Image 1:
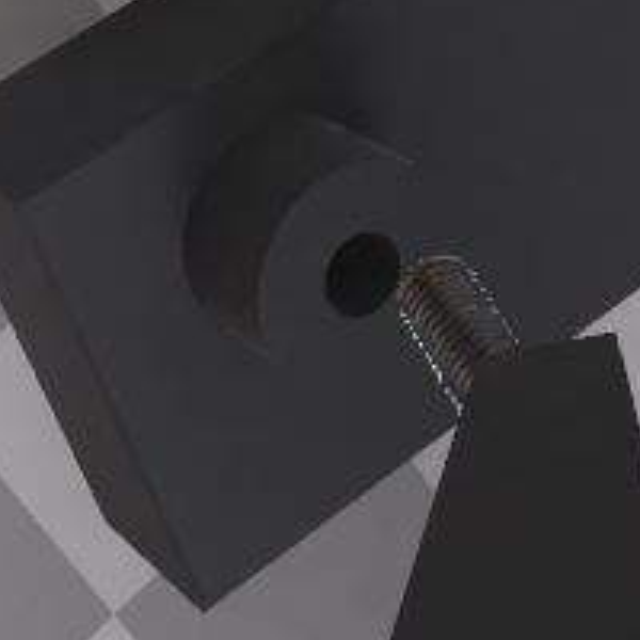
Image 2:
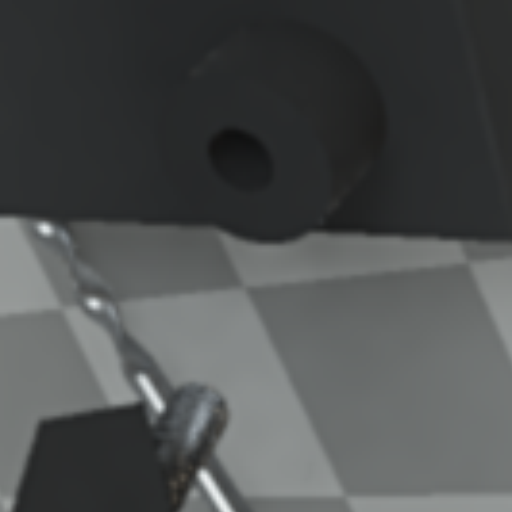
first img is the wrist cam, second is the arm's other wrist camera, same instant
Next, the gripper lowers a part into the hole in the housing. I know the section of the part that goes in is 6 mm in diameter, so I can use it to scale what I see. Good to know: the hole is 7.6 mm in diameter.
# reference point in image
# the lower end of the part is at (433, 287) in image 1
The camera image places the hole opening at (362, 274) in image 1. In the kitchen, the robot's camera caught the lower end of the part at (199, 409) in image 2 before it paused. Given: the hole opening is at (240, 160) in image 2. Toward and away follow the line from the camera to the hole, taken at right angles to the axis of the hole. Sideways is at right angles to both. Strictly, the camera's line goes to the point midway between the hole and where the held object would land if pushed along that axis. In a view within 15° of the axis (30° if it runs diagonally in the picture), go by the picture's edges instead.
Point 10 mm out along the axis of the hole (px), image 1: (430, 317)
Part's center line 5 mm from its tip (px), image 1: (459, 329)
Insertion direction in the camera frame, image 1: [-0.53, -0.20, 0.83]
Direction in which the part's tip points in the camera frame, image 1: [-0.32, -0.44, 0.84]
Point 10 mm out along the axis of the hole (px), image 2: (192, 208)
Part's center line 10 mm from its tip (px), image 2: (169, 461)
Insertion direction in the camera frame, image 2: [0.60, -0.44, 0.67]
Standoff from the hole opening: 24.6 mm
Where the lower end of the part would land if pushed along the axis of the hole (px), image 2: (318, 273)
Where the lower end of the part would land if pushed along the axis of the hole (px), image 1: (259, 181)

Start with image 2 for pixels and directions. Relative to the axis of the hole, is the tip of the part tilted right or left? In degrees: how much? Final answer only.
5° left

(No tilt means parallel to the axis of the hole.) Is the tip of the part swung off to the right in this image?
No.

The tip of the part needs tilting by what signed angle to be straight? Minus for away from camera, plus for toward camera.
+18°

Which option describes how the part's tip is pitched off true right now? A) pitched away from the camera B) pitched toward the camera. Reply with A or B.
A

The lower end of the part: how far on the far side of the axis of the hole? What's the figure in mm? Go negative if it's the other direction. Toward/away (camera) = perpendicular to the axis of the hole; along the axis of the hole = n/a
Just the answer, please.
+4.6

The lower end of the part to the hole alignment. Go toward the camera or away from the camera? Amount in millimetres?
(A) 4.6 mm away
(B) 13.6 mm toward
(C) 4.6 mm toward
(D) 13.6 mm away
C

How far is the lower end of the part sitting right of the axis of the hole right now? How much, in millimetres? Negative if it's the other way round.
+13.5

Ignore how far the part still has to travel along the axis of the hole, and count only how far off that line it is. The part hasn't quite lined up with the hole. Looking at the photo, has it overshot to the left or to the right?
It has overshot to the right.

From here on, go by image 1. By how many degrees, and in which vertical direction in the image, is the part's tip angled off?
18° up
